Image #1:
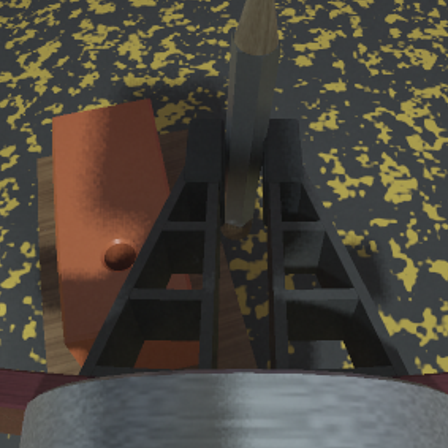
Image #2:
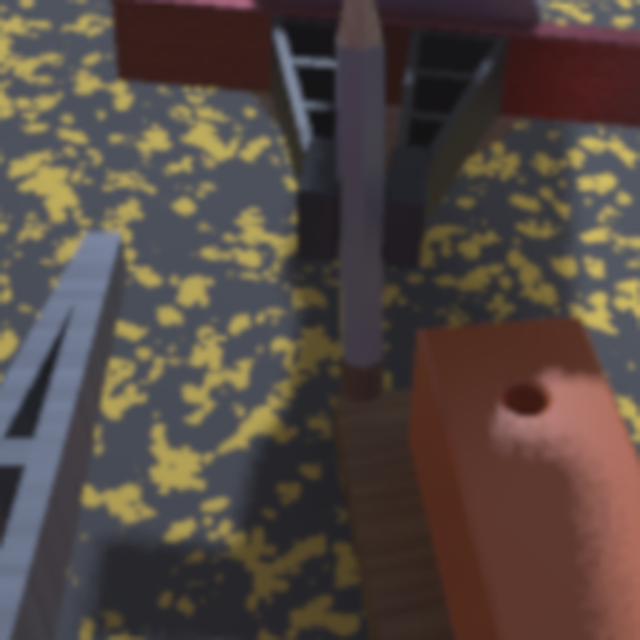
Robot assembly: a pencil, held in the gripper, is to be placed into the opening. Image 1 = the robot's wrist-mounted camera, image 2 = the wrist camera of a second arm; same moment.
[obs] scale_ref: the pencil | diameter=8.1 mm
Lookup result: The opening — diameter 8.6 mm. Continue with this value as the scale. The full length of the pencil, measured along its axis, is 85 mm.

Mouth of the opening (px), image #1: (119, 255)
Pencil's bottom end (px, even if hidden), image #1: (235, 227)
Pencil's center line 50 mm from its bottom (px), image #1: (248, 111)
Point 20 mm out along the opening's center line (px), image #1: (104, 209)
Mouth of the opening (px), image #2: (525, 397)
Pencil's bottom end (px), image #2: (362, 392)
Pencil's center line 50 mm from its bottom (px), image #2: (360, 146)
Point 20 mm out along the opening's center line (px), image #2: (538, 319)
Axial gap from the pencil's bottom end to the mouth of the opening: 3.8 mm
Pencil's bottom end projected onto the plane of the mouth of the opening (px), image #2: (361, 407)
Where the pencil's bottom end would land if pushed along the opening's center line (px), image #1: (235, 235)
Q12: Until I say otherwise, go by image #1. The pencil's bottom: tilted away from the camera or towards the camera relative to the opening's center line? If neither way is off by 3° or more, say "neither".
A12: Away
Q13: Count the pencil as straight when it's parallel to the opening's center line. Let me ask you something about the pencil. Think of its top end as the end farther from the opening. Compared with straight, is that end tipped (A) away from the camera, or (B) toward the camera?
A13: B
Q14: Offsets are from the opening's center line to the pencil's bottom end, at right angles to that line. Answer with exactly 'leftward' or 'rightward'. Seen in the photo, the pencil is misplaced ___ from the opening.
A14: rightward
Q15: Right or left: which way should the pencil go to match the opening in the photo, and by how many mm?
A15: Left, 31.2 mm
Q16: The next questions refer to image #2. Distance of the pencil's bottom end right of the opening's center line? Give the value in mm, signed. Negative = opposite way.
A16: -30.4
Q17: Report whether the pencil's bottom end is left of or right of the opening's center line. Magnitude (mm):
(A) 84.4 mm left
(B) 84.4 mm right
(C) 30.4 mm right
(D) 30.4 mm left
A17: D
